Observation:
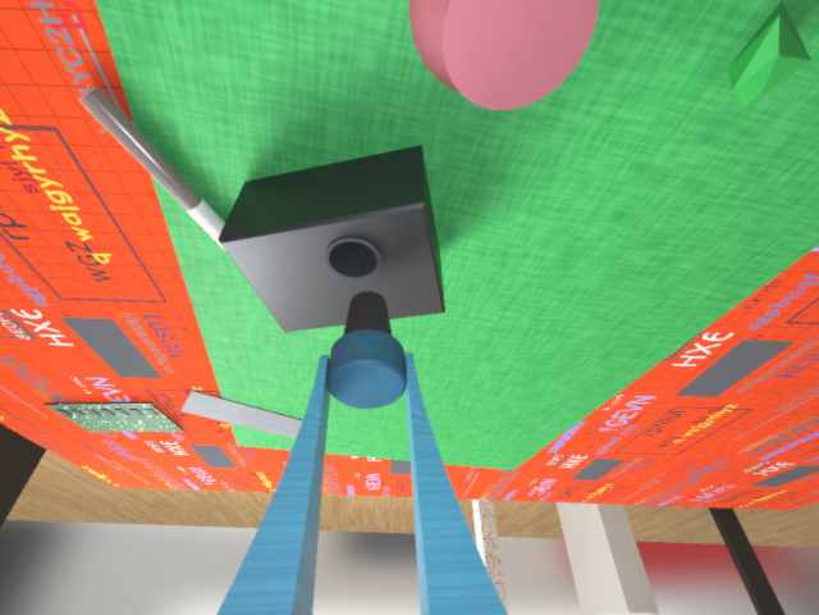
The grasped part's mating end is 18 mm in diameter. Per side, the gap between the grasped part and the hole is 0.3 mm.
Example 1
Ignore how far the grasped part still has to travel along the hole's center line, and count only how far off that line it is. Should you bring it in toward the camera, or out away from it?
In toward the camera
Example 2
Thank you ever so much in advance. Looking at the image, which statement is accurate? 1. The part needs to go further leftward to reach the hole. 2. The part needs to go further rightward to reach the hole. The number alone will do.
1
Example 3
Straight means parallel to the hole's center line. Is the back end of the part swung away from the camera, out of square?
No
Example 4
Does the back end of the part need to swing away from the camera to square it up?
Yes
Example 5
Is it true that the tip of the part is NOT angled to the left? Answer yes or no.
no
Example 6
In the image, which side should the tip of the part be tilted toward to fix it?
Right
